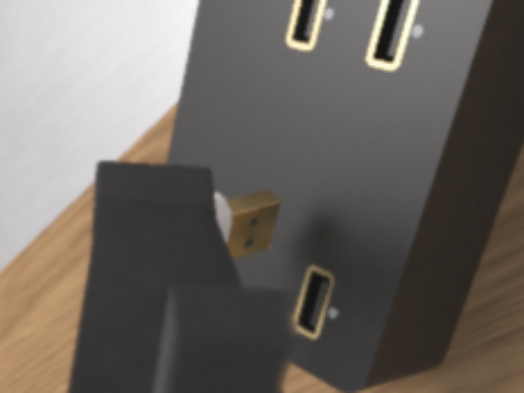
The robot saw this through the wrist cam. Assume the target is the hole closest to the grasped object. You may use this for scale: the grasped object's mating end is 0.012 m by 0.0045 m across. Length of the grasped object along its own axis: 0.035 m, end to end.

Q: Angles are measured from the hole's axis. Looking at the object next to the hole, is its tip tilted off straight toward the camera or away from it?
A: Its tip is tilted off toward the camera.

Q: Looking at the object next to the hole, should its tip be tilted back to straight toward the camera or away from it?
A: Its tip should be tilted back away from the camera.

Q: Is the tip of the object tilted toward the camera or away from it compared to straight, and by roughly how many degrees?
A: Toward the camera, 17°

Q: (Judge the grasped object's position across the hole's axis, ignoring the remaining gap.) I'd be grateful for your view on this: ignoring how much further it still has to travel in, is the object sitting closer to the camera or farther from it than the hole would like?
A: farther

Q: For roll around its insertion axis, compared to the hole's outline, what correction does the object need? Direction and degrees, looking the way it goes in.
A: Counterclockwise 15°

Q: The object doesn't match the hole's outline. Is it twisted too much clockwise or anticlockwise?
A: clockwise

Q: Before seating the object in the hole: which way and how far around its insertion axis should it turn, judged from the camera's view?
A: counterclockwise 15°

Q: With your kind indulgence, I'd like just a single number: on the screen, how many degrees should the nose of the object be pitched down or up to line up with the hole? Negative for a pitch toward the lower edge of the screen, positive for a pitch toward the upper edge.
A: -8°

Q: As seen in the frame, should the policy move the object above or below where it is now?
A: Below

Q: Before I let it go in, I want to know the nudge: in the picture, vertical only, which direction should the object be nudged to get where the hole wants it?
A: Down

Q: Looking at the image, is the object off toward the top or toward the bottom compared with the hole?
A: It's off toward the top of the image.
